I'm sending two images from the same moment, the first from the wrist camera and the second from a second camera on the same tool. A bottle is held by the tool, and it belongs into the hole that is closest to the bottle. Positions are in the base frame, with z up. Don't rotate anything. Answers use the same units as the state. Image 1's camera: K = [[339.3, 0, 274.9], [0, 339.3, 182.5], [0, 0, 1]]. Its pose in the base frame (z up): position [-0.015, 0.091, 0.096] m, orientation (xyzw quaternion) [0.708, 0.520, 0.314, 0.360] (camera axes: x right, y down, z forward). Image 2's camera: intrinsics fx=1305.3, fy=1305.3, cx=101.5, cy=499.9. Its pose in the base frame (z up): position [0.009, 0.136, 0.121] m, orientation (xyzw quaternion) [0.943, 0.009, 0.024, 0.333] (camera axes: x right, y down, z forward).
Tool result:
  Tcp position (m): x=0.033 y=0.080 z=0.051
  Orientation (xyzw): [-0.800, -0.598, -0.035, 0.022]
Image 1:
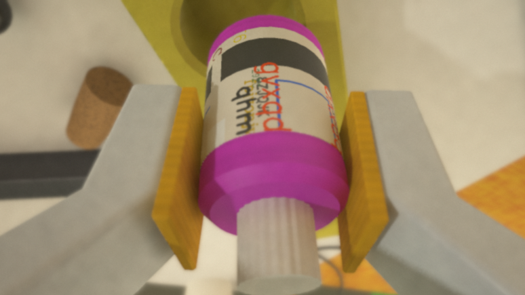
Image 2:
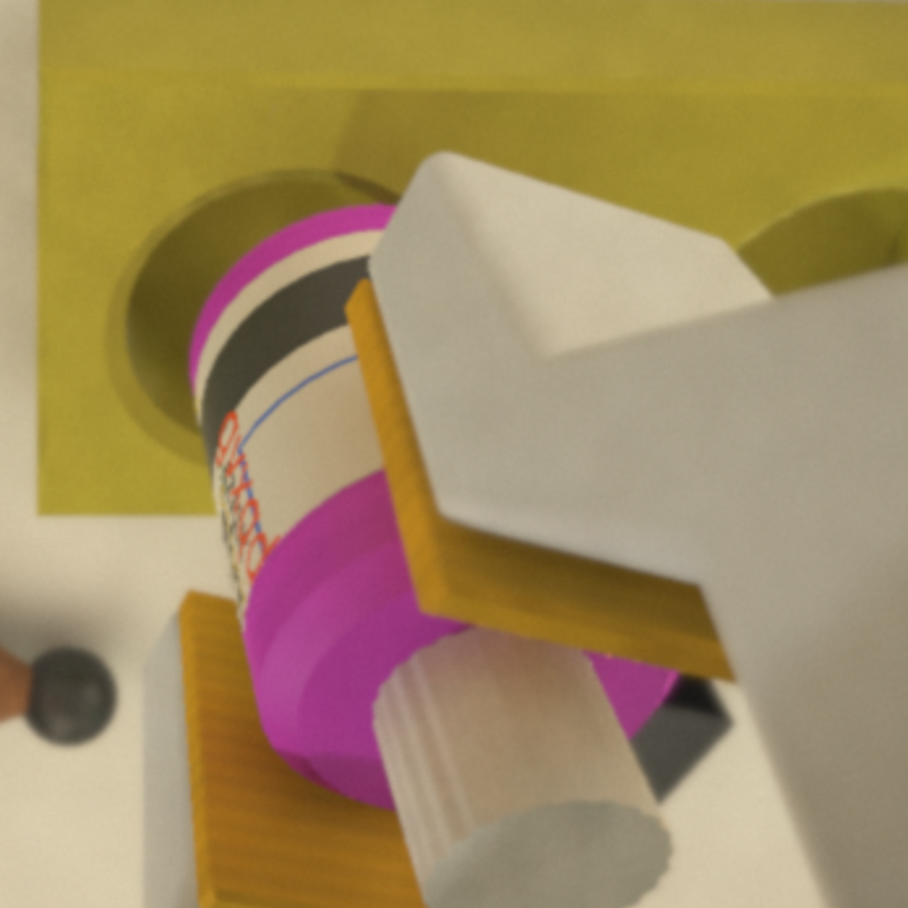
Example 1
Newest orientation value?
[-0.800, -0.598, -0.035, 0.022]
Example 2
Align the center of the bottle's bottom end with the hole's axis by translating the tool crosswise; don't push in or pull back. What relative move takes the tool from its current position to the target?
x=-0.003 y=-0.005 z=0.000
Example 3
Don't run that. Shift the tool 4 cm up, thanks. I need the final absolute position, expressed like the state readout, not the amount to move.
x=0.033 y=0.080 z=0.091
